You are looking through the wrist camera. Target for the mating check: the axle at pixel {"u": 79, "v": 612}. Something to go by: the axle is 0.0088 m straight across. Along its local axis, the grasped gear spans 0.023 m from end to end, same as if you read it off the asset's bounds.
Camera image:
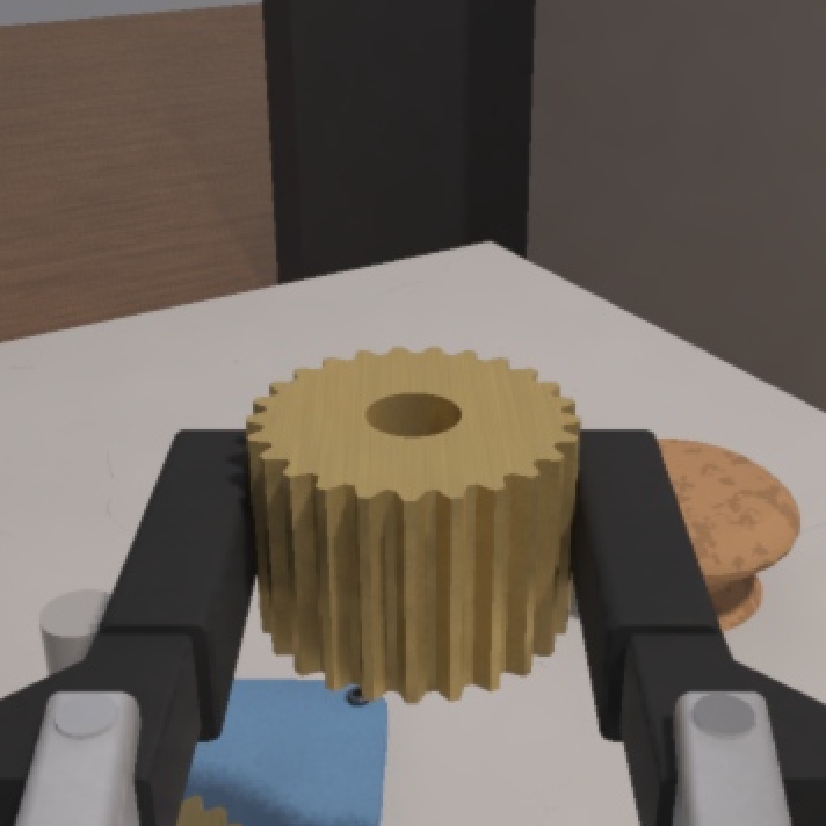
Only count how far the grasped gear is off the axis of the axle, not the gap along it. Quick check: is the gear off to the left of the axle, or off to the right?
It's off to the right.
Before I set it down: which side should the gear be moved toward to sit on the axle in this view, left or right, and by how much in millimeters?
Left, 37 millimeters
